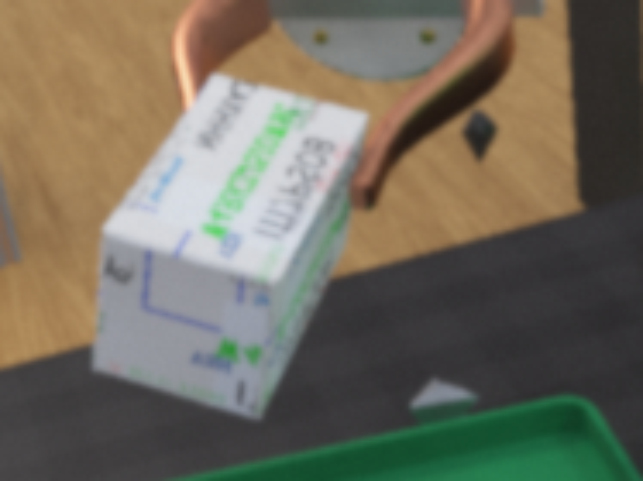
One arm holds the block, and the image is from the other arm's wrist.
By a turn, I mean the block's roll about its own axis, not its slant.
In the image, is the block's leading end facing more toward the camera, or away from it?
toward
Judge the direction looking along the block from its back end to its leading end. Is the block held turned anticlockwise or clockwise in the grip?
anticlockwise
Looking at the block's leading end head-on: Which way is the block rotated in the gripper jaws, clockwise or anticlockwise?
clockwise
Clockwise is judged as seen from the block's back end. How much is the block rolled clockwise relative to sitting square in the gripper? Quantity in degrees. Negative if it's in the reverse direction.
-16
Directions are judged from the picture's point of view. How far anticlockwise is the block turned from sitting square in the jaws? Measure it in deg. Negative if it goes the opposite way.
-16
